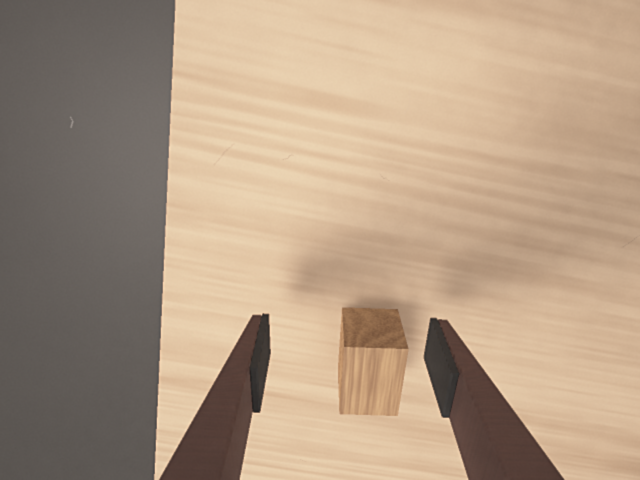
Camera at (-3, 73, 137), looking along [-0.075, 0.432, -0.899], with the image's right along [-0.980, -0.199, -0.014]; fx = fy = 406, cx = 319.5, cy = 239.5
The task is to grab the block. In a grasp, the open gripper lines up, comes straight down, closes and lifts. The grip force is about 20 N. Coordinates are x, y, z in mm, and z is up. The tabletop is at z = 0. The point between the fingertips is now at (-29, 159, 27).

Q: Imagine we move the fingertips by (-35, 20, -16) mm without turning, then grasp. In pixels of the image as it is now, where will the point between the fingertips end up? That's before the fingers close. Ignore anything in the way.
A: (419, 362)

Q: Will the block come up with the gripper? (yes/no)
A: no
